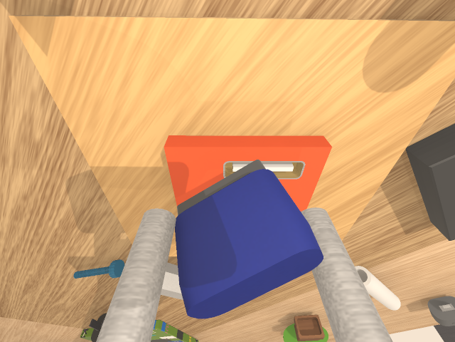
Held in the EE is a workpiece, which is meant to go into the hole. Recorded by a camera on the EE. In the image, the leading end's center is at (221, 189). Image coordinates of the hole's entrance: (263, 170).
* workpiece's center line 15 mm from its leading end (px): (235, 228)
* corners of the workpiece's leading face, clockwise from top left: (175, 206), (258, 157), (266, 172), (188, 217)
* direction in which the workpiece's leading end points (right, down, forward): [-0.26, -0.61, 0.75]
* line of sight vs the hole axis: 41 degrees
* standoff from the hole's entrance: 15.4 mm
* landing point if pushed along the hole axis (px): (221, 160)
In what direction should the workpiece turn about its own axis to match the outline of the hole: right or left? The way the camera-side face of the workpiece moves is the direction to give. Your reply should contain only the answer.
right
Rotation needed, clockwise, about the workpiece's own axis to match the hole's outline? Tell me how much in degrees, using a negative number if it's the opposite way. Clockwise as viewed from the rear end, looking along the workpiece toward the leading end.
28
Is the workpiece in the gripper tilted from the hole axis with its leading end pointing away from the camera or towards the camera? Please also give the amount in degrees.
2 degrees towards
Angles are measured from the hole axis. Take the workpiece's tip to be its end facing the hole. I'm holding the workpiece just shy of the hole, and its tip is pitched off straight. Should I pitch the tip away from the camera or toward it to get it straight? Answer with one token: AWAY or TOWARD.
AWAY
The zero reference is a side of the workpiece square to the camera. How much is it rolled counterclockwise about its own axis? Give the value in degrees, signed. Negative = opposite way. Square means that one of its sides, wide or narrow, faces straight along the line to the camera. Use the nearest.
15
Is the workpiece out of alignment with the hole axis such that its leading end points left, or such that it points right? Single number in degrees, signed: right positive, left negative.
-14
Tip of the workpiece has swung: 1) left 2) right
1
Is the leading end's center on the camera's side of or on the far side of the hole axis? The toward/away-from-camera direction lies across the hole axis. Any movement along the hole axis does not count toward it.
camera's side
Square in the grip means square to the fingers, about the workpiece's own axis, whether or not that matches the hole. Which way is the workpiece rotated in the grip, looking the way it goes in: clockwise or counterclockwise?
counterclockwise
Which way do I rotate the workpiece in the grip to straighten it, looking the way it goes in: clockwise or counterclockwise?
clockwise
